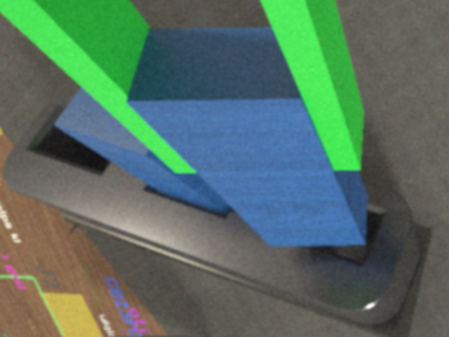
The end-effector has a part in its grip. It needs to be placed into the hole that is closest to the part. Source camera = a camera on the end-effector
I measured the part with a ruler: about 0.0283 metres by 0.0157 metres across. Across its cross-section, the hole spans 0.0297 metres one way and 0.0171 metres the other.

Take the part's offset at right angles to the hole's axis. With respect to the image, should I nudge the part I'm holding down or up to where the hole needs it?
up
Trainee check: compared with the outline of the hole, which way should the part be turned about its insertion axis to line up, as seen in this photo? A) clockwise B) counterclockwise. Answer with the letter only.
A
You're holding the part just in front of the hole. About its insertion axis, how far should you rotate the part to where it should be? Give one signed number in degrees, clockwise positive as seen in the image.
+21°
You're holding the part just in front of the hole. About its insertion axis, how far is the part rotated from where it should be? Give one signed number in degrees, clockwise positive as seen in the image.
-21°
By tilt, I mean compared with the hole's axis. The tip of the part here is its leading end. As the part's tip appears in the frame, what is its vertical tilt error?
Tip tilted down
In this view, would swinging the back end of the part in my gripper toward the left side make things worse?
No
